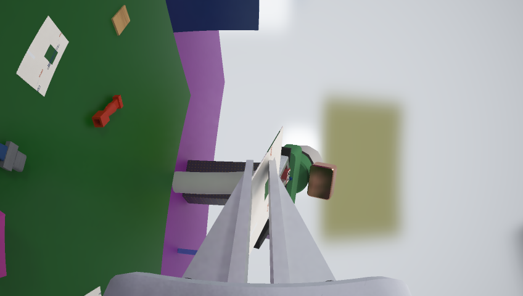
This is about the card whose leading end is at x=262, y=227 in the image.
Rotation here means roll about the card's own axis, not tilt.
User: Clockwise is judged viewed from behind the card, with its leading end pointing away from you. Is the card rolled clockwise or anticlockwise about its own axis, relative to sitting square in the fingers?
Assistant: Clockwise

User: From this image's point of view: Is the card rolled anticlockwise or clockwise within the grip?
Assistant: Clockwise
